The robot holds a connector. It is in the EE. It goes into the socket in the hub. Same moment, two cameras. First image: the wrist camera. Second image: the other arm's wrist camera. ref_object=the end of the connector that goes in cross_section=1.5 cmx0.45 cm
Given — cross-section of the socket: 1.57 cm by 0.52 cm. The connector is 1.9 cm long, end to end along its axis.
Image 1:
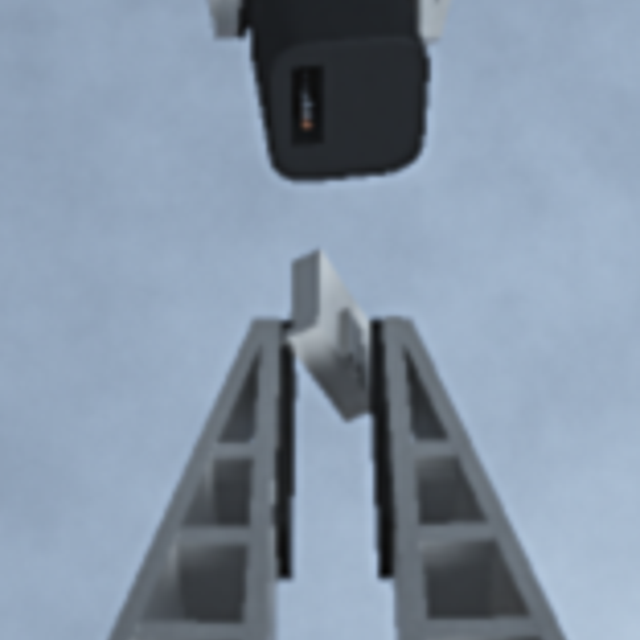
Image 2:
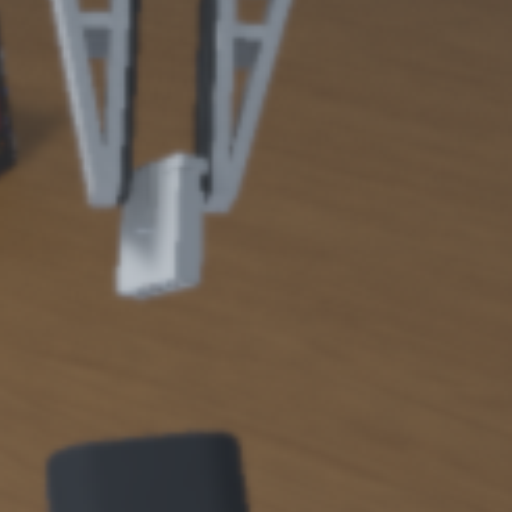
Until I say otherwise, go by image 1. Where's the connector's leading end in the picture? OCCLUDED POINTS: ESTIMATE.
(331, 291)
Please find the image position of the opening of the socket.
(307, 106)
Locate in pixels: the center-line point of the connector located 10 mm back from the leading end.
(332, 334)
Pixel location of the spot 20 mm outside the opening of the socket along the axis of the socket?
(327, 194)
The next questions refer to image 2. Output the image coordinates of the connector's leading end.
(158, 289)
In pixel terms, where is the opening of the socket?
(187, 453)
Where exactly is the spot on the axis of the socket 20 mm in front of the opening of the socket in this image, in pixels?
(168, 314)
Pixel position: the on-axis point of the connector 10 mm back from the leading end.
(160, 224)
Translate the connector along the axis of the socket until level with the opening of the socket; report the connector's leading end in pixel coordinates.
(182, 472)
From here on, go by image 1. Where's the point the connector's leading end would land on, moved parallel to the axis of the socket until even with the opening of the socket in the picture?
(304, 161)
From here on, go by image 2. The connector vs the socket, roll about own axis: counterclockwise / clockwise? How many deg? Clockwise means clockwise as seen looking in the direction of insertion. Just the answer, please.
28.2° counterclockwise
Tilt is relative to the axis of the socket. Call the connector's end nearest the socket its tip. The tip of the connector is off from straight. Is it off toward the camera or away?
away
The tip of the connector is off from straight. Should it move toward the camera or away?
toward
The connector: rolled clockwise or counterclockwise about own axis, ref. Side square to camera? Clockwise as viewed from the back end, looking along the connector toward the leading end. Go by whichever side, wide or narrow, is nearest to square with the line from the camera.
Counterclockwise
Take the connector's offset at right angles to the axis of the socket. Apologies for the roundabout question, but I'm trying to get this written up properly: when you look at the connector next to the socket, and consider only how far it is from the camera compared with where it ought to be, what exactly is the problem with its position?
It's too far from the camera
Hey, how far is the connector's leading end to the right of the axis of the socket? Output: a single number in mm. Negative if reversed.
-1.0
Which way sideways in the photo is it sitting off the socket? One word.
left
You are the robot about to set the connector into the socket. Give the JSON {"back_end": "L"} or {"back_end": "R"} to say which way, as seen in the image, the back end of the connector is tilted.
{"back_end": "R"}
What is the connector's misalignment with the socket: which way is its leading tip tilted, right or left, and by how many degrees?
Left, 9.9 degrees
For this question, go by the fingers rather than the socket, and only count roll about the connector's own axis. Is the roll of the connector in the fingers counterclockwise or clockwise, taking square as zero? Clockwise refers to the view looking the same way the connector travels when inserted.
Counterclockwise
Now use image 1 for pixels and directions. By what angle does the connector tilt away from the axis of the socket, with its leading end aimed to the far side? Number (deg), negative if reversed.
+12.4
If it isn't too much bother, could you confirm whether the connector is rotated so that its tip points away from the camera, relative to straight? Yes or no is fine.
Yes
